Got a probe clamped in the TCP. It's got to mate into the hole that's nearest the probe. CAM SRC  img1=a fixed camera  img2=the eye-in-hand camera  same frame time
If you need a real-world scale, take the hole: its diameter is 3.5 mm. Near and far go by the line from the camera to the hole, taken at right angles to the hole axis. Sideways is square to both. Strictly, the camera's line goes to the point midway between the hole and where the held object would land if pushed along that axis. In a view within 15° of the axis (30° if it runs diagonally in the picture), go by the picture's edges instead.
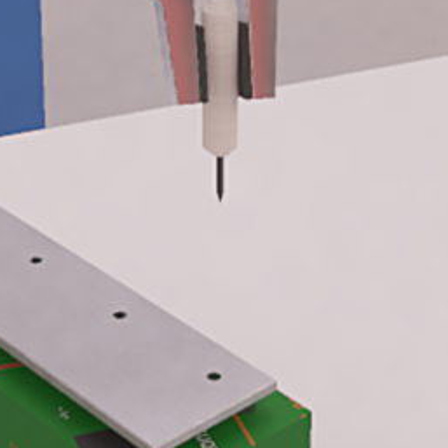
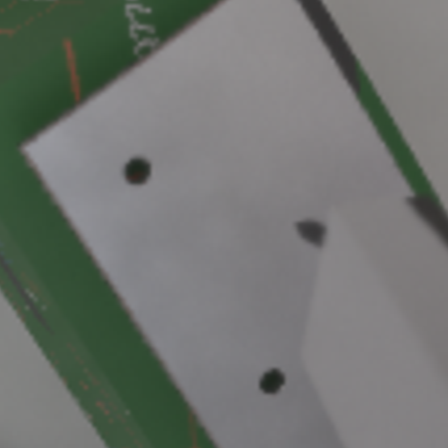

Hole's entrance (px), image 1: (213, 376)
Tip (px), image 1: (220, 202)
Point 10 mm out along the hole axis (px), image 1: (214, 341)
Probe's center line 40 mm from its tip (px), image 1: (219, 43)
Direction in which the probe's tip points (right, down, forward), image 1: [0.03, 0.92, 0.39]
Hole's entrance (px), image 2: (137, 171)
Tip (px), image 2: (295, 224)
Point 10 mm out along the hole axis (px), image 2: (163, 181)
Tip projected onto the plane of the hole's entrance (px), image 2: (132, 161)
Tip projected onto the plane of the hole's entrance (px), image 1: (217, 378)
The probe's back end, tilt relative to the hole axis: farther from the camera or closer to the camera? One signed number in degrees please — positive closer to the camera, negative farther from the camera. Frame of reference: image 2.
-1
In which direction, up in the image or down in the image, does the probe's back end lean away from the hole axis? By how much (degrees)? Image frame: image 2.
Can't tell exactly from this view: somewhere between 8° up and 22° down. A closer look or another angle would help.
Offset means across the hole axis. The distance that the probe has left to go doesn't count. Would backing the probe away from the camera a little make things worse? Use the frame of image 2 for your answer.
No
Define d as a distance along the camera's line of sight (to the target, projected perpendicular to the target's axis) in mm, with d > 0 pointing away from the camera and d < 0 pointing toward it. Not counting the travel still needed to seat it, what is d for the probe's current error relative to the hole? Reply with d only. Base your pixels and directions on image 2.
-1.2
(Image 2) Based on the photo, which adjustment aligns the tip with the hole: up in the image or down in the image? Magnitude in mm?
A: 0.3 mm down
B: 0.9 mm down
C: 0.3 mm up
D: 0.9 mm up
B
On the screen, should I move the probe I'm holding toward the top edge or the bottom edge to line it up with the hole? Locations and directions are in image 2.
bottom
